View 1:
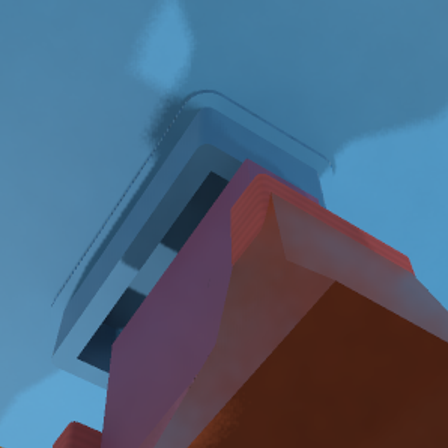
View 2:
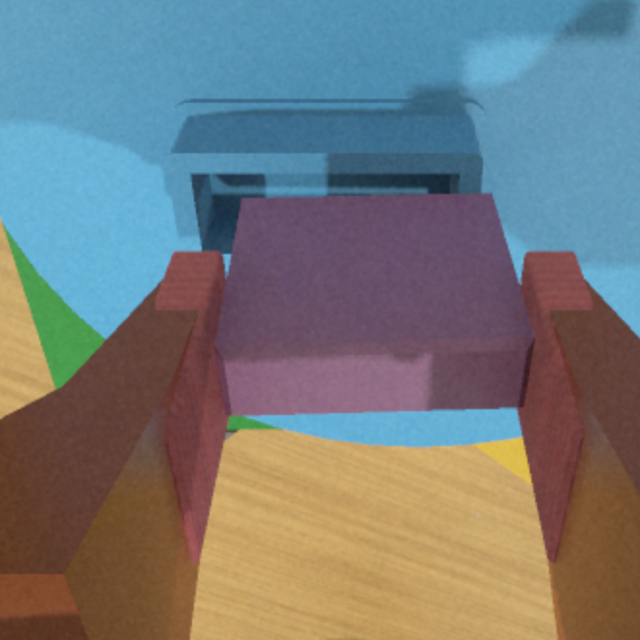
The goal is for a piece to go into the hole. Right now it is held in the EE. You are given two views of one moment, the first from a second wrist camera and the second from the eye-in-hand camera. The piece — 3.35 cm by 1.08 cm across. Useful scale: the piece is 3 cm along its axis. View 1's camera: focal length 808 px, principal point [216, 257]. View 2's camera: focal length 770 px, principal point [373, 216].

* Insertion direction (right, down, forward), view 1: [0.00, -0.55, 0.83]
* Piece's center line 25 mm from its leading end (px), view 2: [374, 352]
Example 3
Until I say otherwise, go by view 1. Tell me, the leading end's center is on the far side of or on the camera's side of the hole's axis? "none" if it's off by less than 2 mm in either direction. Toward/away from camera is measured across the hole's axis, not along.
Camera's side
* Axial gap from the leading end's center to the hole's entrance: 0.8 mm
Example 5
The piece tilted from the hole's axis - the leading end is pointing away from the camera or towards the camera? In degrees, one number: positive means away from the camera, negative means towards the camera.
1
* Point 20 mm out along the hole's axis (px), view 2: [317, 308]
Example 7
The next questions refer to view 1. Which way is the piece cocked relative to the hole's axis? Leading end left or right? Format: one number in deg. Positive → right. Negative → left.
-2
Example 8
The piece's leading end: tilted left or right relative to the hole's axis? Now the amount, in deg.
Left, 2°
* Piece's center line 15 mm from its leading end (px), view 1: [213, 341]
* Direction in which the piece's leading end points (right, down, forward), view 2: [-0.04, -0.57, 0.82]
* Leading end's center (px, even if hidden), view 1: [209, 271]
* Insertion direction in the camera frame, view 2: [0.00, -0.55, 0.83]
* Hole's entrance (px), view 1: [181, 293]
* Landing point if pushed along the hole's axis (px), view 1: [209, 267]
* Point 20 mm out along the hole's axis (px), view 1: [175, 394]
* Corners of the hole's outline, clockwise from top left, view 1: [211, 170], [299, 221], [156, 395], [76, 358]
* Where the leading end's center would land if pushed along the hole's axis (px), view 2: [367, 220]
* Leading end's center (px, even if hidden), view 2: [367, 224]
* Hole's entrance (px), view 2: [326, 215]
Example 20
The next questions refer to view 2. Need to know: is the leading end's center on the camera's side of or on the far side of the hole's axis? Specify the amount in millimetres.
Far side, 0.6 mm
